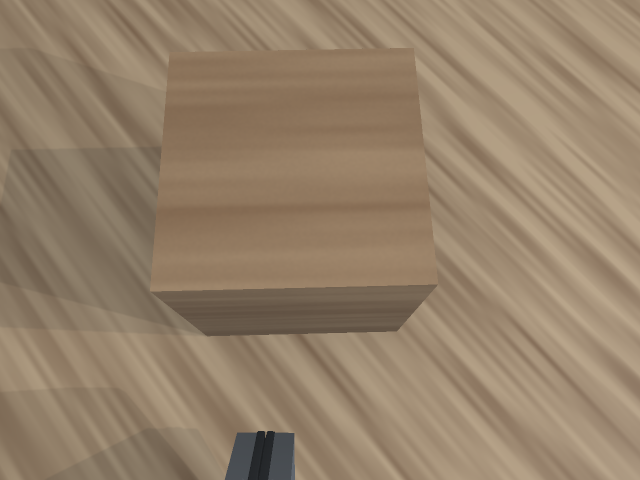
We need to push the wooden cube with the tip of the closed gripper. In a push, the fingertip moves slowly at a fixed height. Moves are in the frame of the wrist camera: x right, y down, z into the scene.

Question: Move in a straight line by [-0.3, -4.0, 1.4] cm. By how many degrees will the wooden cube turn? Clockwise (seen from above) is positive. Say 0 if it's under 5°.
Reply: 13
